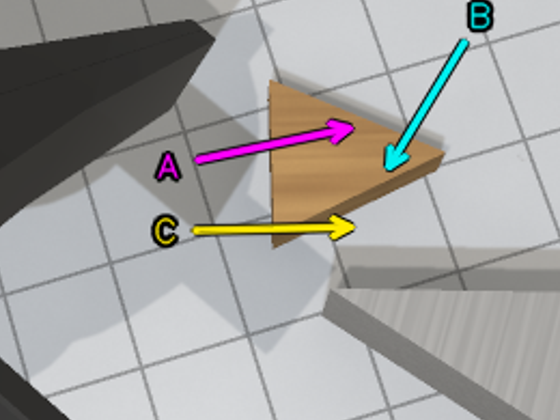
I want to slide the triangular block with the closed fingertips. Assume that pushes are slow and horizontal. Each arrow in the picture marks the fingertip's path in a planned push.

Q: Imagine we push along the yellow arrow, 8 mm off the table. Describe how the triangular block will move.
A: It slides, and turns counterclockwise by about 50° (seen from above).
